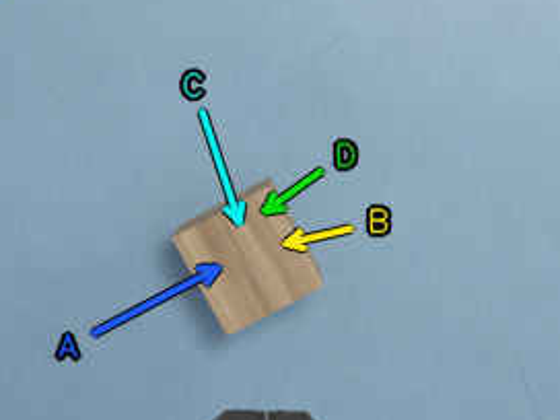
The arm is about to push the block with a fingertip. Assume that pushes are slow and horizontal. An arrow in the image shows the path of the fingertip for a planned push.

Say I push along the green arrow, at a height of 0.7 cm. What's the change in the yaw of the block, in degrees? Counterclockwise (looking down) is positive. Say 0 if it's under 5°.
19
